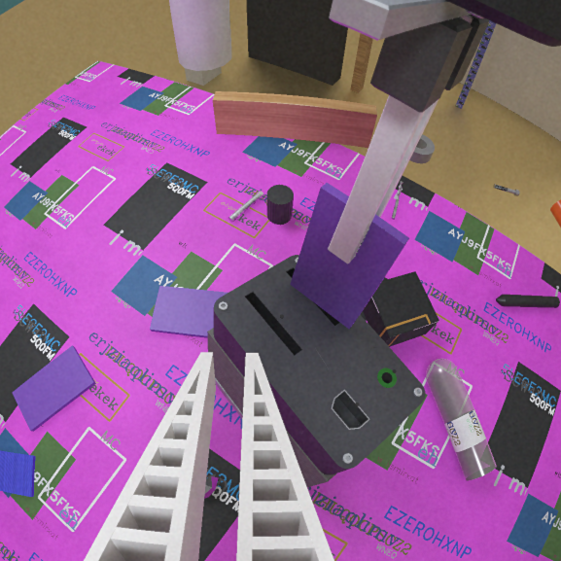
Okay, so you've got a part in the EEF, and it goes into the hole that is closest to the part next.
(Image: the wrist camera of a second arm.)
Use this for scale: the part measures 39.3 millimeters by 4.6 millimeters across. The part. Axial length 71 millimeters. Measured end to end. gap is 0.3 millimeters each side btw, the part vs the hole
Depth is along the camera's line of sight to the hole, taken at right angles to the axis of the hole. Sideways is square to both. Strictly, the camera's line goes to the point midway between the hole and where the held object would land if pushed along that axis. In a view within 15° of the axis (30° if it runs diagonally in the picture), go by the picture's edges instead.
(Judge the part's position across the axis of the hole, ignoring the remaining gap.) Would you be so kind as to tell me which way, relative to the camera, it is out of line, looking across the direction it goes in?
Toward the camera
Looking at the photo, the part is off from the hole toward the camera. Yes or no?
Yes
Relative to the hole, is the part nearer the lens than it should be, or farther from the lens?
Nearer
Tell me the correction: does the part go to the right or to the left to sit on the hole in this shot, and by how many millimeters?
To the left, 6 millimeters
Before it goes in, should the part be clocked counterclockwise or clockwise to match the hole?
clockwise
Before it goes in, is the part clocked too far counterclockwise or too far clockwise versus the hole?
counterclockwise
